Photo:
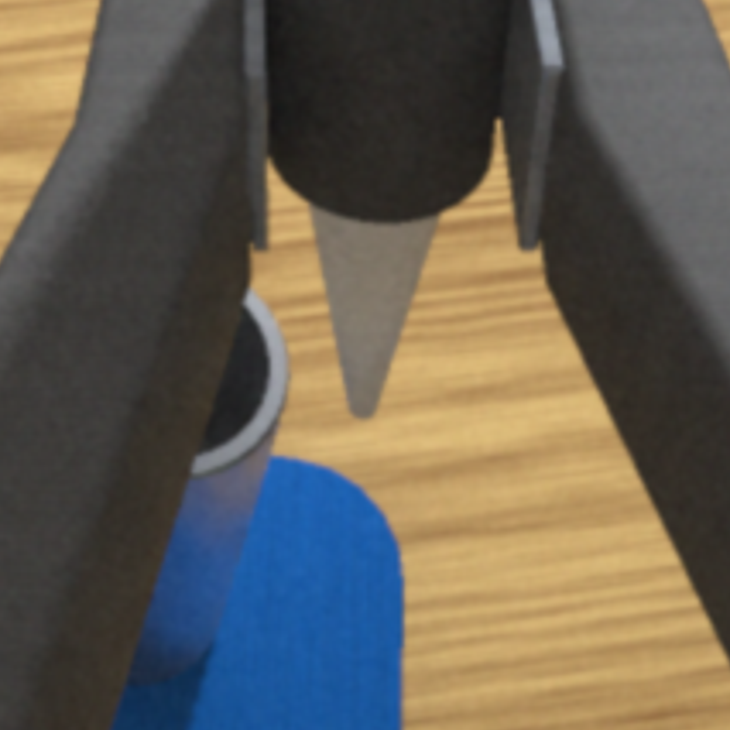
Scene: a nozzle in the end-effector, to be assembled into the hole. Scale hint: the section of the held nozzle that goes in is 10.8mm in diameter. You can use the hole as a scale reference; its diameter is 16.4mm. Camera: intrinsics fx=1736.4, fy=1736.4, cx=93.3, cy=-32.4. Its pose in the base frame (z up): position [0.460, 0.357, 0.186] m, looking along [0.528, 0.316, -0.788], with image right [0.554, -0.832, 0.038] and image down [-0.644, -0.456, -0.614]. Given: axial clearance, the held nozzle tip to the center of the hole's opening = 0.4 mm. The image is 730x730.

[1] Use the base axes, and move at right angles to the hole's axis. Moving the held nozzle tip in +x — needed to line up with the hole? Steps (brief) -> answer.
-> Move right ≈ -15.6 mm, along [0.28, -0.96, 0.00]
Move away from the camera ≈ -0.8 mm, along [0.96, 0.28, 0.00]
x: -15.6 × 0.28 + -0.8 × 0.96 = -5.1 mm
Answer: No
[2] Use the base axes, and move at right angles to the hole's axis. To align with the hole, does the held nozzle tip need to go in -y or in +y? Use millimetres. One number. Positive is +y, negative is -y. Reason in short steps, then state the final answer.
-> Move right ≈ -15.6 mm, along [0.28, -0.96, 0.00]
Move away from the camera ≈ -0.8 mm, along [0.96, 0.28, 0.00]
y: -15.6 × -0.96 + -0.8 × 0.28 = 14.8 mm
Answer: 14.8
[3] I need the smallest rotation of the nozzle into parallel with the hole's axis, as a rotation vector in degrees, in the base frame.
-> [12, -7, 0]
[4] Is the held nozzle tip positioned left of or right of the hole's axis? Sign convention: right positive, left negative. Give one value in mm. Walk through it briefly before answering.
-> Tip at (362, 407), hole at (168, 360)
Gap along the axis ≈ 0.4 mm
Pushed straight in, it lands at (361, 410)
Its miss has a component of 199.4 px right
Scale that way ≈ 12.77 px/mm
Offset = 199.4 / 12.77 = 15.6 mm
Answer: 15.6
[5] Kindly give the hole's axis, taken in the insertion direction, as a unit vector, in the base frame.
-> [0.00, 0.00, -1.00]
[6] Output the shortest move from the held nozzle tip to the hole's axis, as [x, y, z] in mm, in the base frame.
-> [-5.1, 14.8, 0.0]
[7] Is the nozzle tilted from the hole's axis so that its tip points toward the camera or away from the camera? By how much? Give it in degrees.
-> Toward, 10 degrees
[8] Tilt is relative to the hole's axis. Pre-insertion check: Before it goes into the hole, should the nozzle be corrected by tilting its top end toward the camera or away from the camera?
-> Its top end should be tilted 10° toward the camera.
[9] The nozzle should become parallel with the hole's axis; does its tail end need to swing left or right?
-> Right
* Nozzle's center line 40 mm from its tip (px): (384, 30)
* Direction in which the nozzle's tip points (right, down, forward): [0.06, 0.76, 0.64]
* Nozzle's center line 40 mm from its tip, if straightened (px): (468, 133)
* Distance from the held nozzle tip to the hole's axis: 15.6 mm
